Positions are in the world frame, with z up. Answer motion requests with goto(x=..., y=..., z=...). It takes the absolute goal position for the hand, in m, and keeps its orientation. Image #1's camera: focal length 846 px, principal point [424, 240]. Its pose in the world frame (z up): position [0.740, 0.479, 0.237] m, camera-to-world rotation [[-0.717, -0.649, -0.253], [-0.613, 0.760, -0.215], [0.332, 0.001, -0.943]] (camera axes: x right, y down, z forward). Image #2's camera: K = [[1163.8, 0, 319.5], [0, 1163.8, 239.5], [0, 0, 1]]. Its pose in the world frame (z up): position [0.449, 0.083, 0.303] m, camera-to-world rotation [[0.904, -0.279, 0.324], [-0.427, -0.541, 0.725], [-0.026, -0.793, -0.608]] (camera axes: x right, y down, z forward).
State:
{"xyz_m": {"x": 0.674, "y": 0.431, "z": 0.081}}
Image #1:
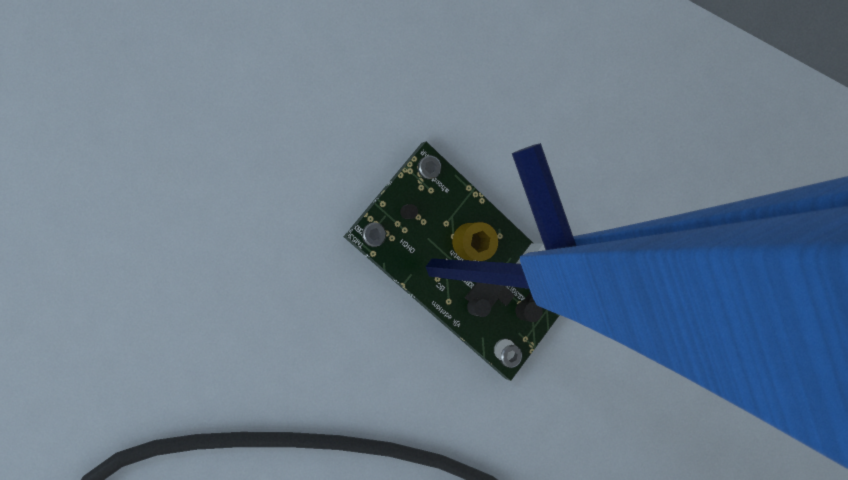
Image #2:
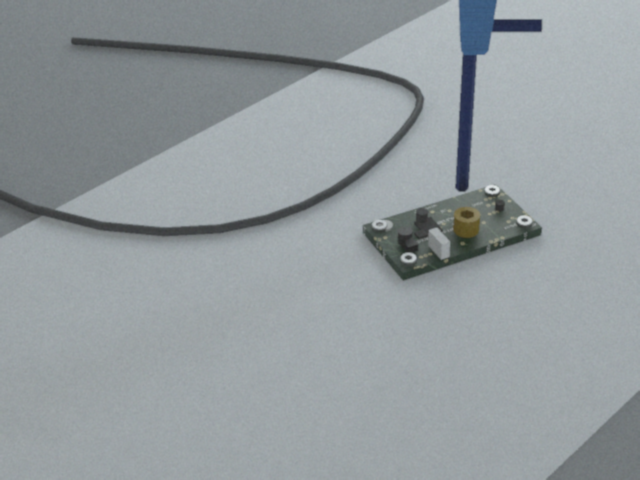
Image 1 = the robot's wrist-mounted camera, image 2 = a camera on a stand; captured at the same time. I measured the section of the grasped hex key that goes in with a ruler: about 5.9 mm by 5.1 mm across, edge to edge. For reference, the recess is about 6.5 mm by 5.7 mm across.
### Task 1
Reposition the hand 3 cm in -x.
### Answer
goto(x=0.644, y=0.431, z=0.081)

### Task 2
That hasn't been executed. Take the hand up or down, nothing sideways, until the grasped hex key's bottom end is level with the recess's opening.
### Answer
goto(x=0.674, y=0.431, z=0.079)
